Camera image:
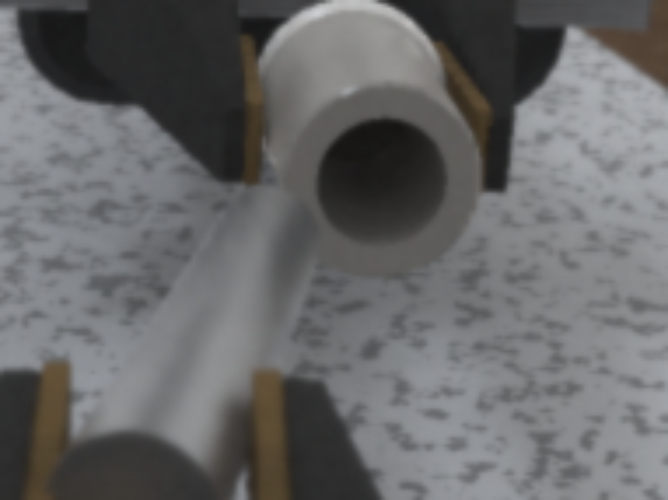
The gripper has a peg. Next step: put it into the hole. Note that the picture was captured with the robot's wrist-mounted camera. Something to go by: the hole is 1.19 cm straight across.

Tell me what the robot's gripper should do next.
Swing the peg's back end 7° to the right and 6° away from the viewer, pivoting on its leading end. Shift the peg 11.2 mm to the right. Then push it straight in.
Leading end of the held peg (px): (267, 241)
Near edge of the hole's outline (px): (365, 120)
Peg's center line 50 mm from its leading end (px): (184, 408)
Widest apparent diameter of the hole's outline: 133 px
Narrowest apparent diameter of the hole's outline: 125 px
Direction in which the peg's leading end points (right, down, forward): [0.16, -0.34, 0.93]
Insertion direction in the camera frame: [0.01, -0.40, 0.92]
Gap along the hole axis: 6.2 mm
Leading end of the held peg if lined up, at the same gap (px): (388, 200)
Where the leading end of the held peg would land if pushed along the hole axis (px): (264, 222)
